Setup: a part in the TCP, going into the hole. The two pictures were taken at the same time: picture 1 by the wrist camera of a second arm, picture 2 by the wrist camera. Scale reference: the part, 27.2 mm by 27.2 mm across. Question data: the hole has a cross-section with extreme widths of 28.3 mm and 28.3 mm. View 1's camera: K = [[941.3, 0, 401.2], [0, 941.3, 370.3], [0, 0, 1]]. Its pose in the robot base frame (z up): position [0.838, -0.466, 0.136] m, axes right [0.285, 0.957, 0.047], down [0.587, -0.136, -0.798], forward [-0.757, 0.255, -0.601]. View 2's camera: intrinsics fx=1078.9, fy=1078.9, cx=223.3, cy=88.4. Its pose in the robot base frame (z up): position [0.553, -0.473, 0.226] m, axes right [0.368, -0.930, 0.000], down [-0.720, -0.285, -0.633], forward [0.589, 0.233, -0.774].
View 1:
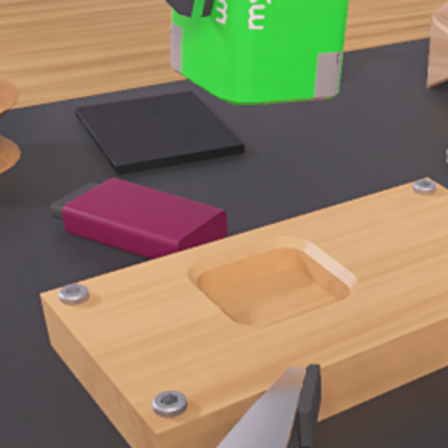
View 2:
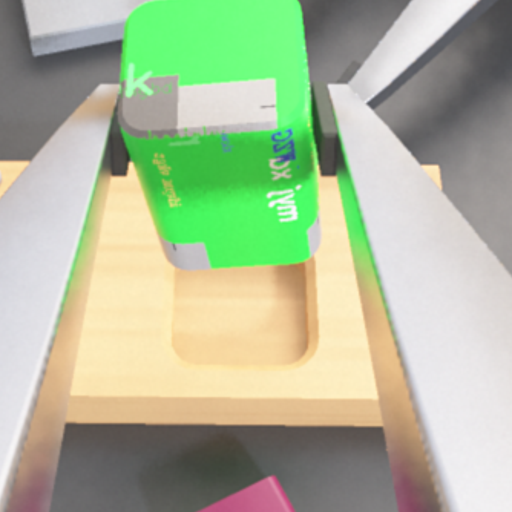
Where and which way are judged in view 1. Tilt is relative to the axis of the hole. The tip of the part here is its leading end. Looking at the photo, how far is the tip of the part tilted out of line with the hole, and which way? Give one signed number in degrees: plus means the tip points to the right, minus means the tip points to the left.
-6°
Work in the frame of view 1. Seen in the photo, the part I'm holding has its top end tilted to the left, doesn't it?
No
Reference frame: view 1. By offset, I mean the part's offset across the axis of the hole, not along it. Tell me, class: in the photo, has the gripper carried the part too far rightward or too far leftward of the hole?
It has carried it too far leftward.
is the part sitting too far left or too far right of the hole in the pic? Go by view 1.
too far left
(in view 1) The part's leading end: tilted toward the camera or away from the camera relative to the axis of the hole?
toward
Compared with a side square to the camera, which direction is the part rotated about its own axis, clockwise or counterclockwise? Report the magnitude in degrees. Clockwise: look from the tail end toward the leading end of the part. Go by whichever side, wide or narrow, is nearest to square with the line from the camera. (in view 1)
32 degrees counterclockwise
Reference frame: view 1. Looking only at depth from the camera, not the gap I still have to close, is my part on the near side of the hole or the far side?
It's on the far side.
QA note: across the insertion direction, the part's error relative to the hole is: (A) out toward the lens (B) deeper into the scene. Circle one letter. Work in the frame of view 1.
B
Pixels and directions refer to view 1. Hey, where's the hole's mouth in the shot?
(273, 278)
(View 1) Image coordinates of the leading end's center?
(254, 81)
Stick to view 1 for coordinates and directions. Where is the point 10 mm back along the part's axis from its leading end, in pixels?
(257, 31)
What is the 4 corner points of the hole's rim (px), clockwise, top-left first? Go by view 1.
(187, 268), (292, 235), (360, 287), (250, 327)
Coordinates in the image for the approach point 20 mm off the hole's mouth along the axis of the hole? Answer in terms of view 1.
(269, 197)
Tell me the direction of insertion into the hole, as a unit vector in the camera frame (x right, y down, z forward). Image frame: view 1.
[-0.05, 0.80, 0.60]
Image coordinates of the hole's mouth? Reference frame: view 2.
(240, 297)
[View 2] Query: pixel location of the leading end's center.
(241, 201)
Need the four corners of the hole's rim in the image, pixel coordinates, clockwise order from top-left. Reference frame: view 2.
(175, 238), (305, 240), (310, 361), (169, 360)
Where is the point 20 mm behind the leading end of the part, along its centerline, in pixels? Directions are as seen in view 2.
(226, 133)
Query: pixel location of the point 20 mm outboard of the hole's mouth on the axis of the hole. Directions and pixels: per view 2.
(241, 248)
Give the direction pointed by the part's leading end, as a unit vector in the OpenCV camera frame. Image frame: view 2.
[0.13, 0.63, 0.77]
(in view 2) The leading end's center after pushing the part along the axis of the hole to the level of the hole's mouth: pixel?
(238, 318)
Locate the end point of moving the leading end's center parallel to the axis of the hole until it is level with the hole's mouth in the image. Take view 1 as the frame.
(263, 268)
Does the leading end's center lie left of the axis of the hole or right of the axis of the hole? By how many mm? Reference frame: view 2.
0.2 mm left
